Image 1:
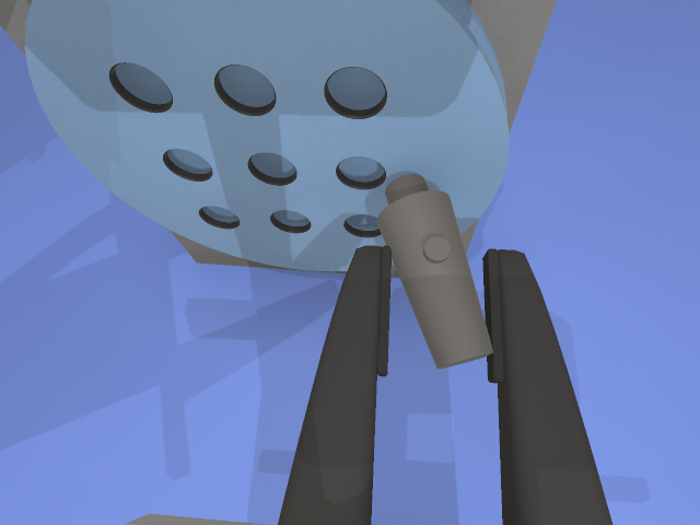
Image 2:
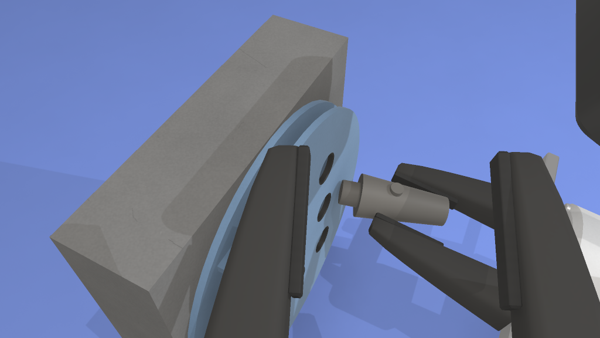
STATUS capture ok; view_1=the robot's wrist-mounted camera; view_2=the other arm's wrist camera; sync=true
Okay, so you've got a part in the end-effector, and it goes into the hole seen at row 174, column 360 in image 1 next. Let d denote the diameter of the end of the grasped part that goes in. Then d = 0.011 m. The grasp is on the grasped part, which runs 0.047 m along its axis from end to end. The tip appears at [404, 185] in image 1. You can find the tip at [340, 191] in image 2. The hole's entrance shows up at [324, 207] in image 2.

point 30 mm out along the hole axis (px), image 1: [347, 275]
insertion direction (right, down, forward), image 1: [0.11, -0.88, 0.46]
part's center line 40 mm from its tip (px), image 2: [429, 208]
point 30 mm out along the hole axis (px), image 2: [390, 235]
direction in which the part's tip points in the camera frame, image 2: [-0.98, -0.19, -0.03]
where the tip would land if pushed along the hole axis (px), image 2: [335, 189]
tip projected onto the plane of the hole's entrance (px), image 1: [404, 178]

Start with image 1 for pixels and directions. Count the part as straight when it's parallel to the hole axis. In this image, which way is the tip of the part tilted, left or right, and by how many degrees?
Left, 21 degrees

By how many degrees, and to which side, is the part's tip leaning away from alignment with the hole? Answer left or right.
21 degrees, left

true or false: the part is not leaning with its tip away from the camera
true

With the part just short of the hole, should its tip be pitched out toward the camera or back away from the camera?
Back away from the camera

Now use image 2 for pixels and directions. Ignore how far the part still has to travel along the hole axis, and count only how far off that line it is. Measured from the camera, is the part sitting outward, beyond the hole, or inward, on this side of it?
Outward

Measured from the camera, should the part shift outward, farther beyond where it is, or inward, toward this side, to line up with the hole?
Inward
